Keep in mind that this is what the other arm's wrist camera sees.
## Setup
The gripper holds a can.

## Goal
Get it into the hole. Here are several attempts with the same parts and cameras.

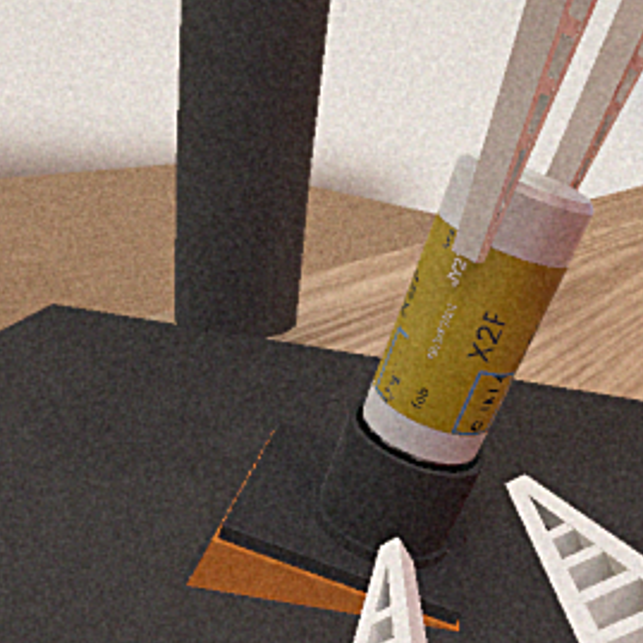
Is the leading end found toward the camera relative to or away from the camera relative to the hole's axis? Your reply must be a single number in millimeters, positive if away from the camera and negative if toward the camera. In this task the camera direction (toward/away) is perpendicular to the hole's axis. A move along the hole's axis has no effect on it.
0

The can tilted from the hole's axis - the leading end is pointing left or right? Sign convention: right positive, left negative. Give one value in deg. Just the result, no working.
0

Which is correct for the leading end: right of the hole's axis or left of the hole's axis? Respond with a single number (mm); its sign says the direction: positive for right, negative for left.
0

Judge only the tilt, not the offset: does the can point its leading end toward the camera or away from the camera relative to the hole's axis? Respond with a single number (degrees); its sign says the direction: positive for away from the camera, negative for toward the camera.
0

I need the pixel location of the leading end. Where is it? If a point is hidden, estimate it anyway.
(418, 434)

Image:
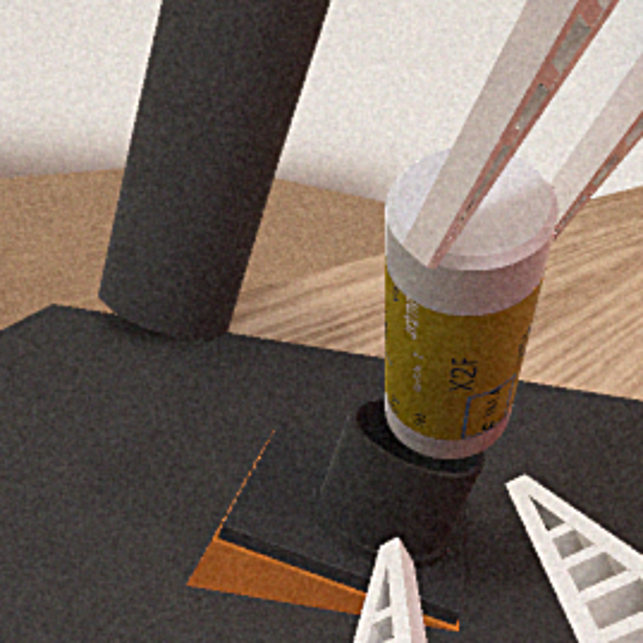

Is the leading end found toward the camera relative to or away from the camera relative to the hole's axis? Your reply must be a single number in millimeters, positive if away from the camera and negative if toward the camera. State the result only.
3

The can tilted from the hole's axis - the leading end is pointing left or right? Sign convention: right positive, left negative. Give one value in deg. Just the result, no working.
11

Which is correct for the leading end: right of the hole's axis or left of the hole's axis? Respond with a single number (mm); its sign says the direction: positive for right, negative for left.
5

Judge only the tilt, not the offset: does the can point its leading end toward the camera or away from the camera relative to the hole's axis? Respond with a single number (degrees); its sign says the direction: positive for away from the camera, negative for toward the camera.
33

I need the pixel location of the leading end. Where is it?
(446, 409)

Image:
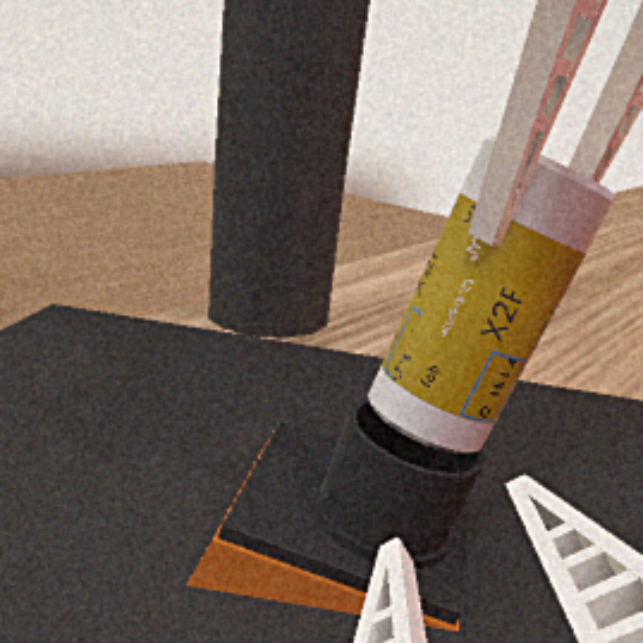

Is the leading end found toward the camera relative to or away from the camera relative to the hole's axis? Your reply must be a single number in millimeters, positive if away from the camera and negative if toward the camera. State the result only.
-3

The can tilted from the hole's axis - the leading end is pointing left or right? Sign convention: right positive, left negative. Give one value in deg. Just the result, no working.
-3

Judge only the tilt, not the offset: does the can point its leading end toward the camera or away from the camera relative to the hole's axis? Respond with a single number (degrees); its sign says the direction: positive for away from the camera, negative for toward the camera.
-7

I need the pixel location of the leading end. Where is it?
(422, 425)

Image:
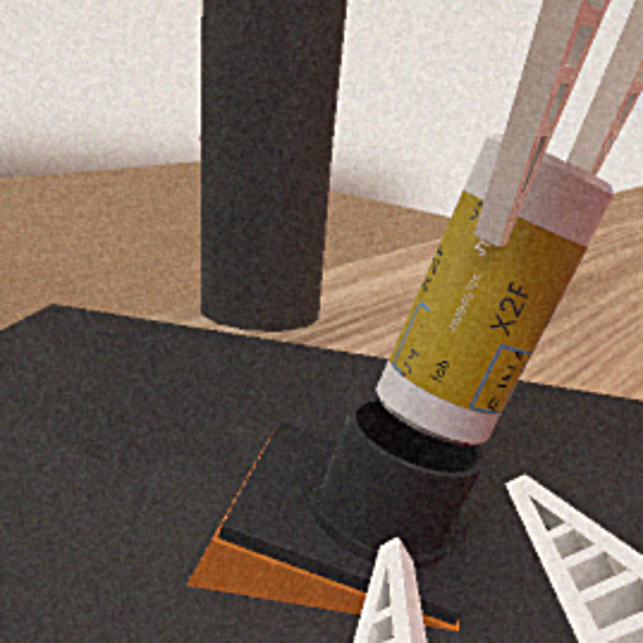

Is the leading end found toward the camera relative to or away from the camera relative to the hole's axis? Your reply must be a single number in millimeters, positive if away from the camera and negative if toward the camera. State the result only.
3

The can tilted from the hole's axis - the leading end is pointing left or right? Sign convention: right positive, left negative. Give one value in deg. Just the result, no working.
-2

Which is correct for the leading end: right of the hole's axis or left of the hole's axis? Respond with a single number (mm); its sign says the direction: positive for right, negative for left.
1

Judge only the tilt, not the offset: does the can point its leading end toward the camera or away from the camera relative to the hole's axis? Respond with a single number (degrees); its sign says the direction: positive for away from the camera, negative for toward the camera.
-7

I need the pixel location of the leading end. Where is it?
(429, 417)

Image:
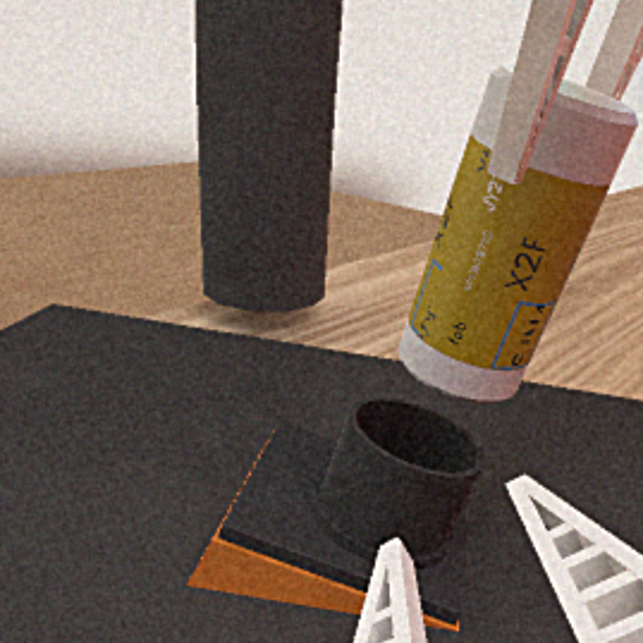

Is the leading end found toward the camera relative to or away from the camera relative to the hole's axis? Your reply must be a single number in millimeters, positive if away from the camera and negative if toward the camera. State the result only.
5

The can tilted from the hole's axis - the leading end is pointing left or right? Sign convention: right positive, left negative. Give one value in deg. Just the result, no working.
2

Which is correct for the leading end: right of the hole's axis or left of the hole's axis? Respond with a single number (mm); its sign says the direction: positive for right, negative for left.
3

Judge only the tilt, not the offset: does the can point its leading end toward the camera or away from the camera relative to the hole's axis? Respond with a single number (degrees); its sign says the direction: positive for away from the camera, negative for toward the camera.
4

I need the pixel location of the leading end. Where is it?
(455, 372)

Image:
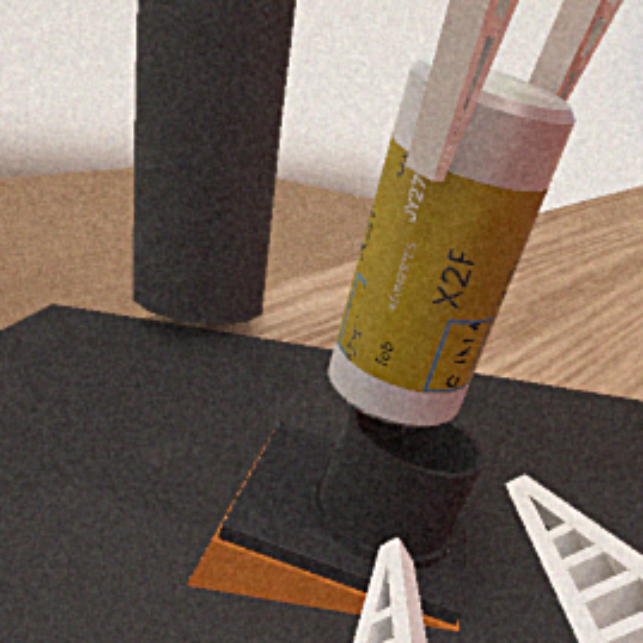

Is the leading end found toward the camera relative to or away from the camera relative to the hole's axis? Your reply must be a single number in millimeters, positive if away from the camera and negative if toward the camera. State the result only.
-19

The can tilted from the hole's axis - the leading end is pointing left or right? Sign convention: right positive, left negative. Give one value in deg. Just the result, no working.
3

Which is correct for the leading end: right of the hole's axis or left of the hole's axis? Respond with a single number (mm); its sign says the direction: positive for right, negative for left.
-12

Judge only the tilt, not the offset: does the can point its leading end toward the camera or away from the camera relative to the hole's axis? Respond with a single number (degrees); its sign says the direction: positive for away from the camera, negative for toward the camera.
5

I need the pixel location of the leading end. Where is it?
(392, 392)

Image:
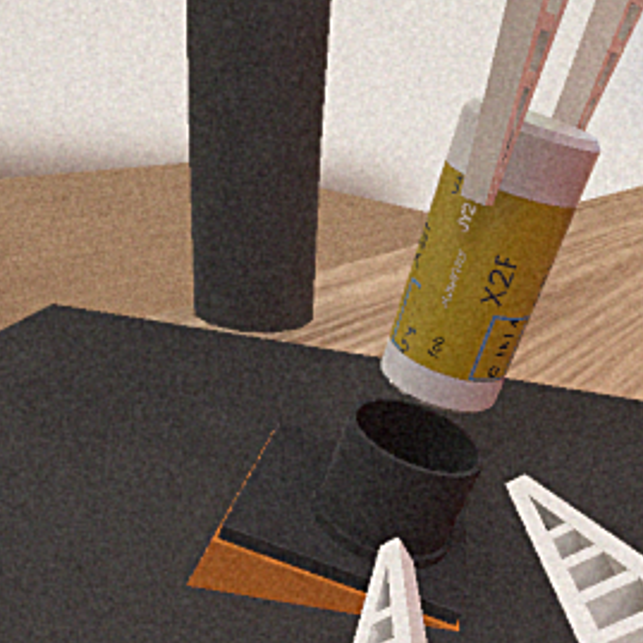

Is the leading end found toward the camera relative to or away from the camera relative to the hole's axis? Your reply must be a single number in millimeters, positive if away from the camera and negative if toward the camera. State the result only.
13

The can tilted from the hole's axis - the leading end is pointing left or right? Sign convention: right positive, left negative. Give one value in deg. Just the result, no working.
3

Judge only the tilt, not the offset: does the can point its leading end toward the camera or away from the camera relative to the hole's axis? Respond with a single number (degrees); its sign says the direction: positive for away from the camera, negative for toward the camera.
2

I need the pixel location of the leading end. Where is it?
(436, 385)

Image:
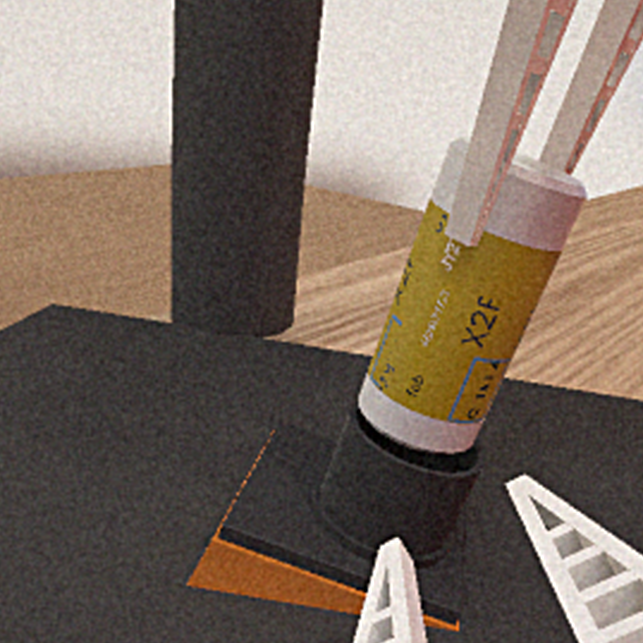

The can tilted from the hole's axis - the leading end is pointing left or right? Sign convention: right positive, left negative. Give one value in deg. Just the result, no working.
1

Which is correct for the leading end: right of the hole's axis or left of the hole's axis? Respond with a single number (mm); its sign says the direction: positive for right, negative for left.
-2

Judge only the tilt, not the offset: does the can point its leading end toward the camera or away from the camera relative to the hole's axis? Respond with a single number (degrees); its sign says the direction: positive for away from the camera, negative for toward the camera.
-1

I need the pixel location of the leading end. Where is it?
(414, 424)
